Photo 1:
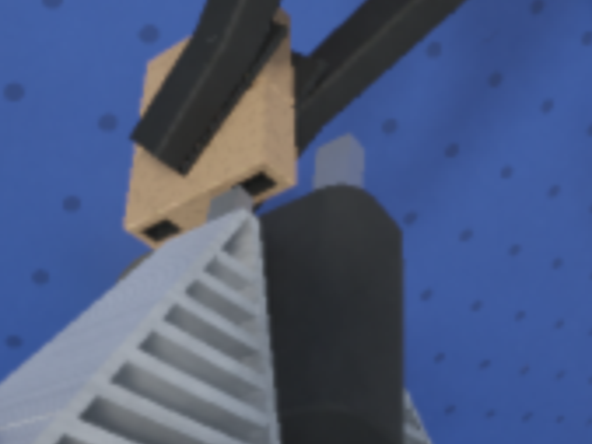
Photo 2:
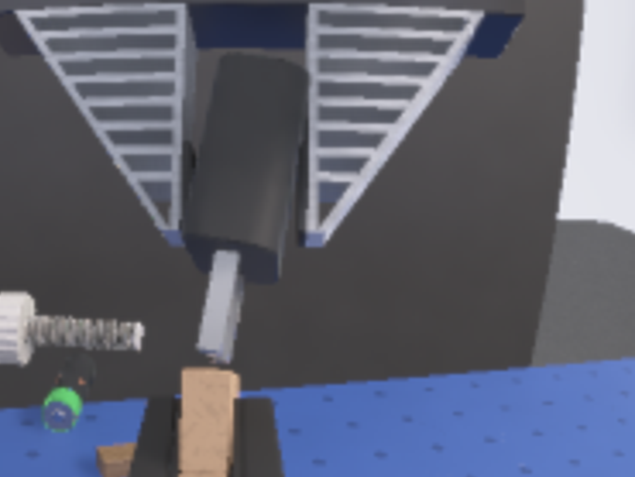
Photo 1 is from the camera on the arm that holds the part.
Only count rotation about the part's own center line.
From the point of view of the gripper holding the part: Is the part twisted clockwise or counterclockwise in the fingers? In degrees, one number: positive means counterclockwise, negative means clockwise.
0.1
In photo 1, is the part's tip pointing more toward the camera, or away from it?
Away
